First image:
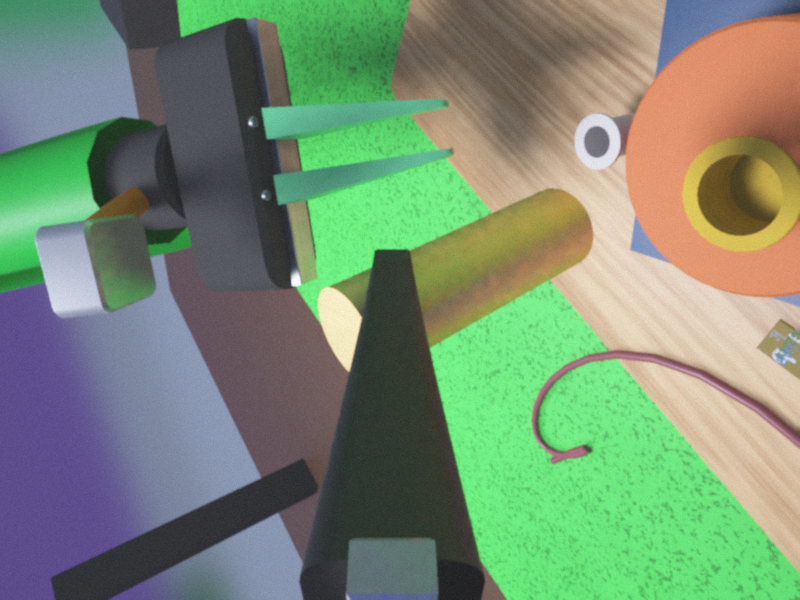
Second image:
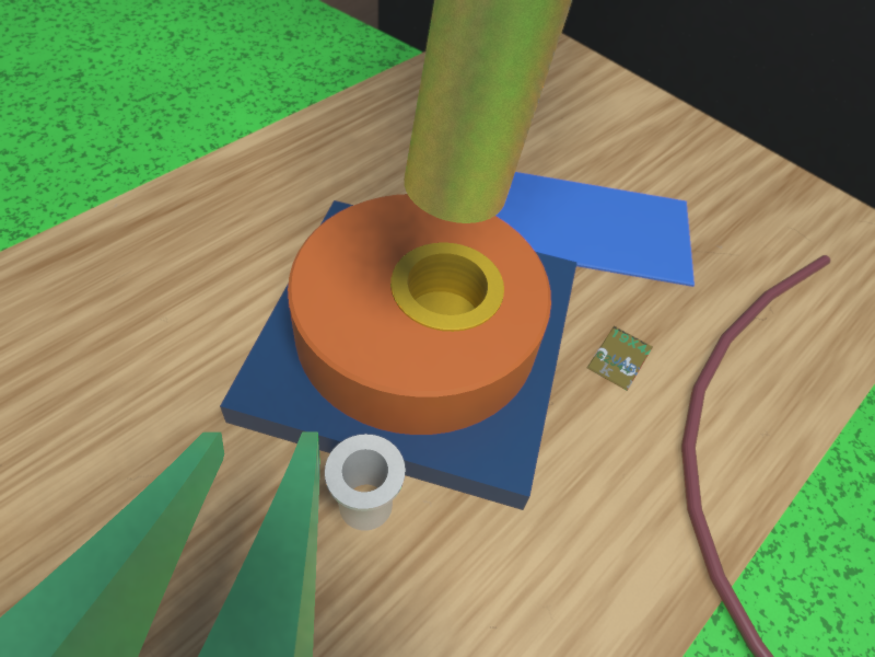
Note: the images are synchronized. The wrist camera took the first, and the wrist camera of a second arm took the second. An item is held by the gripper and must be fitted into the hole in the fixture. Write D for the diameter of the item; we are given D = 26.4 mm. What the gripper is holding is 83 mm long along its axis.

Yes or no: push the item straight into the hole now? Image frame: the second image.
No. Swing the item's rear end 5° to the left and 3° nearer to the camera, pivoting on its tip. Move the item 1.6 mm to the right and 22.6 mm further from the camera. Then push it straight in.
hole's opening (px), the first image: [737, 196]
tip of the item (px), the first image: [558, 227]
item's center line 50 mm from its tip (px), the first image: [443, 286]
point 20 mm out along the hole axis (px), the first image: [704, 208]
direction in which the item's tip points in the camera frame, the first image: [0.79, -0.39, 0.48]
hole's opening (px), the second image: [447, 283]
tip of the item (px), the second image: [455, 187]
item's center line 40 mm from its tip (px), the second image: [493, 35]
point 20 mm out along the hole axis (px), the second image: [453, 243]
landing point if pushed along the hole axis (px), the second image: [436, 334]
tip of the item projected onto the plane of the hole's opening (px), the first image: [675, 188]
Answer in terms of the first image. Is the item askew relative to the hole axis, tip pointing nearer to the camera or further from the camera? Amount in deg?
further, 1°
